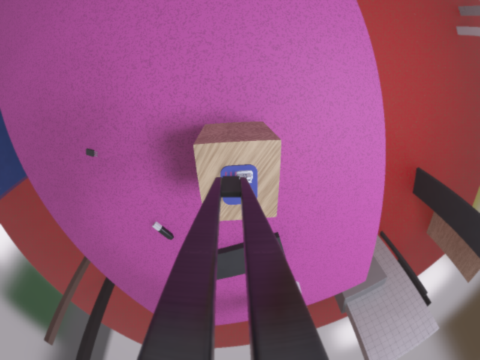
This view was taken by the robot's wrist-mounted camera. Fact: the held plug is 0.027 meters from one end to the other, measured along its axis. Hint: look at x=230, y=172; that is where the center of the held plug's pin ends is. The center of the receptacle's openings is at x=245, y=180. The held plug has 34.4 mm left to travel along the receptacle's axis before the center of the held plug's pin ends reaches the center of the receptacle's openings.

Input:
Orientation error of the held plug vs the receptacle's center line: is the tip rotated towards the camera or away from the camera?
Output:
Towards
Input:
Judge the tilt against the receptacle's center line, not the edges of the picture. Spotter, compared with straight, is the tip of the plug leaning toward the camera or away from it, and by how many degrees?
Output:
Toward the camera, 4.5°
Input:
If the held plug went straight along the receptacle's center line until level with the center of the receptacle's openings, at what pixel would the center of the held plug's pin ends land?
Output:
x=230, y=155
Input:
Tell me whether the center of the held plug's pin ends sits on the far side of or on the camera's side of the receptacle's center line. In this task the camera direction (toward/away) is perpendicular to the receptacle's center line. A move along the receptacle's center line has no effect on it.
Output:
Camera's side
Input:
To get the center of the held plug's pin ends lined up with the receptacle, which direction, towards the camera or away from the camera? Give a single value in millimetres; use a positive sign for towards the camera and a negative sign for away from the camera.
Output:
-26.1
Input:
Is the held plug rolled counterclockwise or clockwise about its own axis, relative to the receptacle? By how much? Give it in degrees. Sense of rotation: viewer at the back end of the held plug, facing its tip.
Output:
Unclear from this view: probably between 18.0° clockwise and 13.0° counterclockwise. A closer look or another angle would help.
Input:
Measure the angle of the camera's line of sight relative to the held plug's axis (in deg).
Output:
29.7
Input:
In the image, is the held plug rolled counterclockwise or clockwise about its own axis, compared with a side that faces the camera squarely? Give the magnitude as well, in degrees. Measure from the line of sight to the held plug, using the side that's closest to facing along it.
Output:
Can't tell exactly from this view: probably between 24.0° clockwise and 7.0° counterclockwise. A closer look or another angle would help.
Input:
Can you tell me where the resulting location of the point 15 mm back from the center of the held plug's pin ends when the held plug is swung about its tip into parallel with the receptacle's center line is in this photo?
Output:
x=231, y=182
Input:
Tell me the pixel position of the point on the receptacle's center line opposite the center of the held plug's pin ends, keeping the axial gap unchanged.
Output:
x=248, y=200
